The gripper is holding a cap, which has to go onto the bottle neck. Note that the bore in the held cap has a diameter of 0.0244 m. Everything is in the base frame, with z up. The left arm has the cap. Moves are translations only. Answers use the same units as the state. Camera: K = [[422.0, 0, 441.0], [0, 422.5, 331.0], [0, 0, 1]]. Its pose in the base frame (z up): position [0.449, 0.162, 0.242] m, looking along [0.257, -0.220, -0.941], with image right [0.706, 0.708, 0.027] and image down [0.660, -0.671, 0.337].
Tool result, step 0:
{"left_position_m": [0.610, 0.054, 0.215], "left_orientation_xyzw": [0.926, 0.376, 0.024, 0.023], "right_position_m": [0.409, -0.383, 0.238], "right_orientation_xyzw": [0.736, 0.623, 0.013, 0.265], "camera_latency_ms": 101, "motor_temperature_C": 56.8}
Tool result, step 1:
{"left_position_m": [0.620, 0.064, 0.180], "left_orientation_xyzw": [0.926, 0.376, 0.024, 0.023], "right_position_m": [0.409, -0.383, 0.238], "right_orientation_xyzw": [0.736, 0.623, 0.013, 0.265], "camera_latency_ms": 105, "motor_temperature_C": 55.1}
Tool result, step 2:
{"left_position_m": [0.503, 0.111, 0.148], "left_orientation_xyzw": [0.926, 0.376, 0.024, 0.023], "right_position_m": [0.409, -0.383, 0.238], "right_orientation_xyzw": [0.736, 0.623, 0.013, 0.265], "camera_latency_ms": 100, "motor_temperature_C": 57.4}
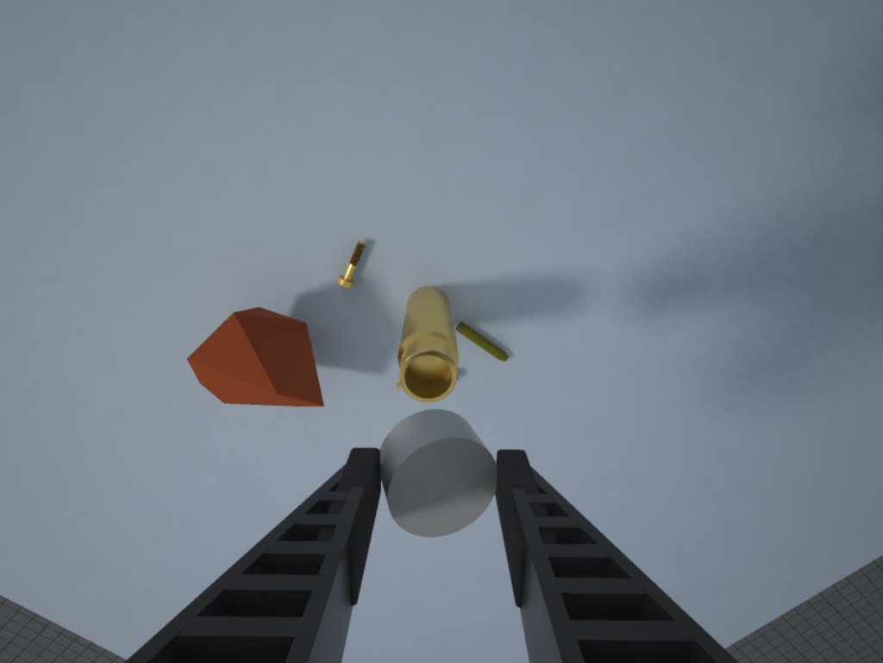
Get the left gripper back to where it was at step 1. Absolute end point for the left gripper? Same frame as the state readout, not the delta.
[0.620, 0.064, 0.180]
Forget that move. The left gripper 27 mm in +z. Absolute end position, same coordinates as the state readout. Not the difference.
[0.503, 0.111, 0.175]
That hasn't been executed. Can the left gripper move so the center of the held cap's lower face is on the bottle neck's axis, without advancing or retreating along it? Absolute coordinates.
[0.501, 0.113, 0.148]
